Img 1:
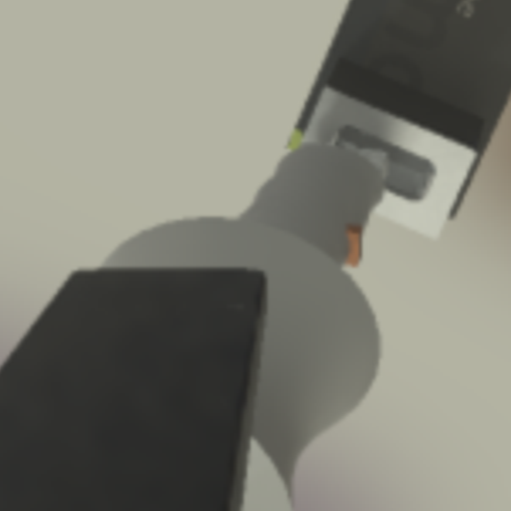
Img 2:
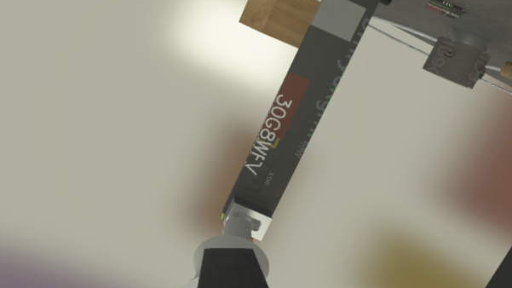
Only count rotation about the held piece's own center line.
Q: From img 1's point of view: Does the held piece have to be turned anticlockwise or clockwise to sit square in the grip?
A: anticlockwise

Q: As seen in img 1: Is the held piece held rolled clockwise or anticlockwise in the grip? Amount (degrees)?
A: 4.4 degrees clockwise

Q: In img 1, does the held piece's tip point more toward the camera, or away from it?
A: away
